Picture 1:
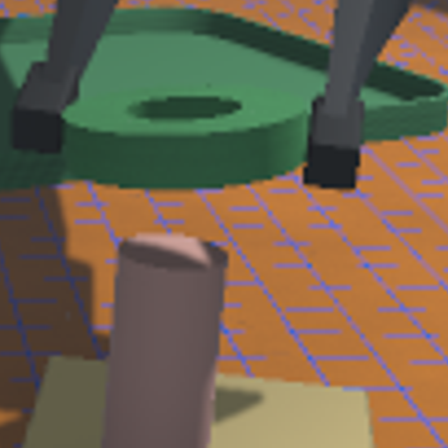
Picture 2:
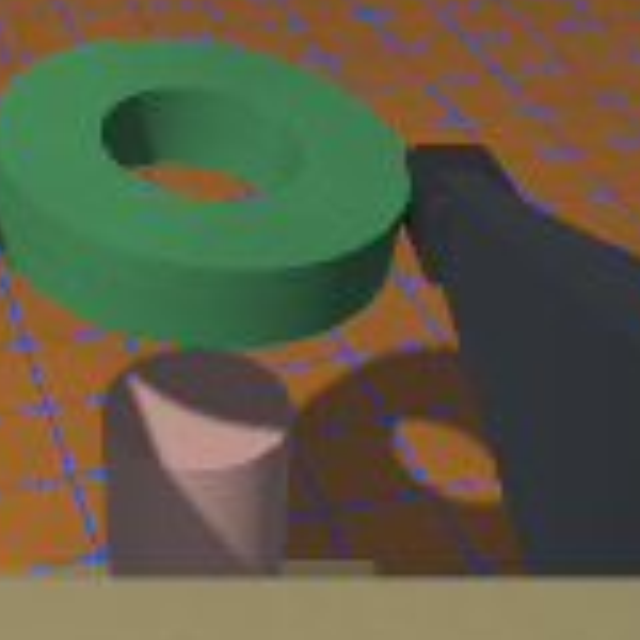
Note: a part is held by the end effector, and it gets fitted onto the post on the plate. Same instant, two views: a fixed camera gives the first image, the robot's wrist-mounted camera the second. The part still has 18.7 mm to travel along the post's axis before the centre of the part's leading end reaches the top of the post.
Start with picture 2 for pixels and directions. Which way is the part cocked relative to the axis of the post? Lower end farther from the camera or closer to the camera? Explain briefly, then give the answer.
If it were straight, the part would be seen about 57° from end-on
It's seen about 56° from end-on
Its top leans 57 - 56 = 1° closer to the camera, so its lower end points farther from the camera
Answer: farther
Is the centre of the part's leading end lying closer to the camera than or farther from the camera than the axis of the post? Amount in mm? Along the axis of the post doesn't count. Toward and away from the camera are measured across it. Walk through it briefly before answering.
Picture 2: lower end at x=188, y=218, post at x=197, y=405
Picture 1: lower end at x=185, y=161, post at x=172, y=251
Let g be the gap along the axis, d the offset away from picture 2's camera, and s the offset to the right in picture 2
s ≈ -1.3 mm
In picture 2 it looks 18.6 mm out along the axis: 0.77 g + 0.64 d = 18.6
In picture 1 it looks 15.6 mm out along the axis: 0.95 g - 0.32 d + 0.03 s = 15.6
Solving: g = 18.7 mm, d = 6.6 mm
Answer: 6.6 mm farther
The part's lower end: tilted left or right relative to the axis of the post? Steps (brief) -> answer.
Lower end at x=188, y=218
10 mm back along its center line: x=203, y=135
If it were straight, that would be at x=190, y=132
The difference has a component of 12.9 px right
At about 10.27 px/mm, that's 12.9 / 10.27 = 1.3 mm
Its top leans asin(1.3 / 10) = 7° that way, so its lower end points left
Answer: left
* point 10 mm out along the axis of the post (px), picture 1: x=177, y=198
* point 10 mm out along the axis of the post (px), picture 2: x=199, y=328
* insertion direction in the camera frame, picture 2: [-0.02, 0.85, 0.53]
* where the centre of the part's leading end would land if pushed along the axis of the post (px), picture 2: x=185, y=365
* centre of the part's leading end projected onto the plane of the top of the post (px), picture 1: x=175, y=264
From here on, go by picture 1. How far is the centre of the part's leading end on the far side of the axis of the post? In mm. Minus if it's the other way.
-6.7
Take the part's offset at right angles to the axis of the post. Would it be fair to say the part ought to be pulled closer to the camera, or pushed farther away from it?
pushed
